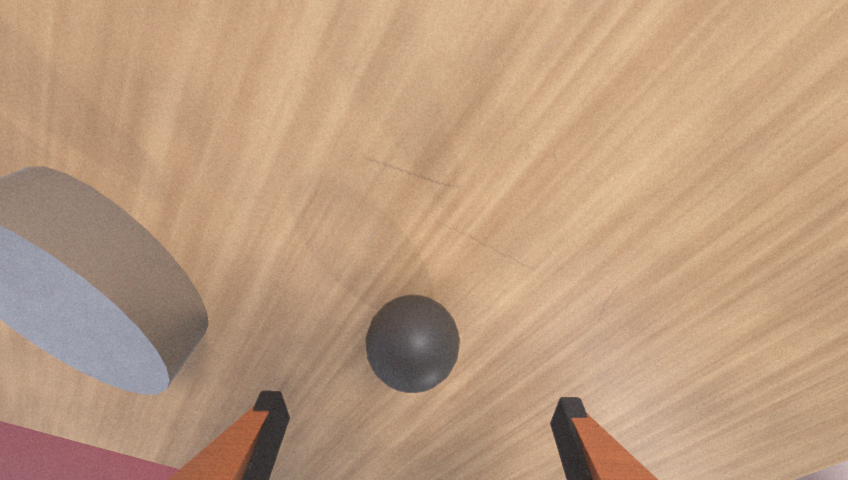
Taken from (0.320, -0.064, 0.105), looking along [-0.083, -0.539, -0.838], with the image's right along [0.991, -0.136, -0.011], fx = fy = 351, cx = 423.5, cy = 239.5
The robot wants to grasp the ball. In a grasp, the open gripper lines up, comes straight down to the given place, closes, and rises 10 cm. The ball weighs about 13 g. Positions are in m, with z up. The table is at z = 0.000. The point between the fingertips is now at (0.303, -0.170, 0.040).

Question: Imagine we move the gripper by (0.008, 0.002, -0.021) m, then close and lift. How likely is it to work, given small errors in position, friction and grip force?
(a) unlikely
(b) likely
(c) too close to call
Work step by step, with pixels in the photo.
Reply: Open fingertips: (324, 347) and (558, 352)
Their height above the table: 0.019 m
Way in: clear.
The fingers overlap it by 0.016 m from their tips.
Width at the pads: 0.033 m
Once gripped, the pads press on it about 10° from head-on.
Weight: about 13 g
Center of mass: (412, 342), 0.002 m horizontally from the middle of where it's gripped
The pads can hold that.
Answer: b

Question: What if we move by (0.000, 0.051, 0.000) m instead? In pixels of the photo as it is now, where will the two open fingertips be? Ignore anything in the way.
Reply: (214, 283) and (567, 291)

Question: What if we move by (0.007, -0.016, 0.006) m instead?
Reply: (315, 448) and (577, 454)

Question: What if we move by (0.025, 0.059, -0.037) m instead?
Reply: (338, 182) and (611, 188)

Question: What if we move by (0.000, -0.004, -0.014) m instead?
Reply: (303, 374) and (541, 379)
